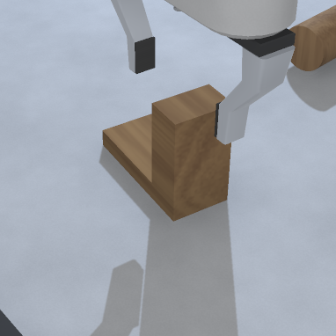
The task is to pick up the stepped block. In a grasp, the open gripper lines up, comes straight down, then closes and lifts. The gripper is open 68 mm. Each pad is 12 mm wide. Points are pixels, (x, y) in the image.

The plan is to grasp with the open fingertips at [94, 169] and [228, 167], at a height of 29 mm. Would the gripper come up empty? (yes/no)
yes
